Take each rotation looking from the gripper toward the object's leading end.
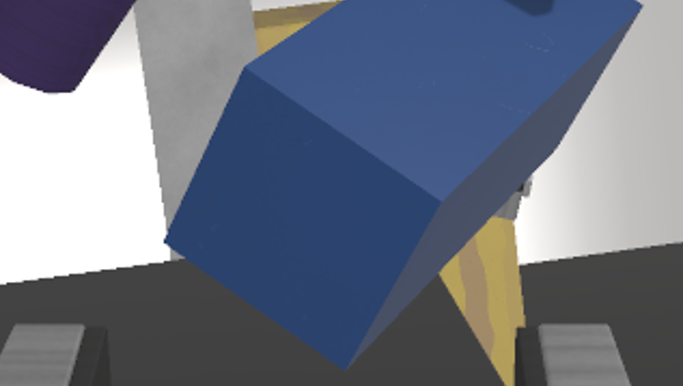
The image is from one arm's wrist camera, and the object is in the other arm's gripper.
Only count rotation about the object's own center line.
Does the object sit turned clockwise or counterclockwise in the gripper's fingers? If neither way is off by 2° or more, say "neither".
Counterclockwise
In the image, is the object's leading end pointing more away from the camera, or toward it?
Toward
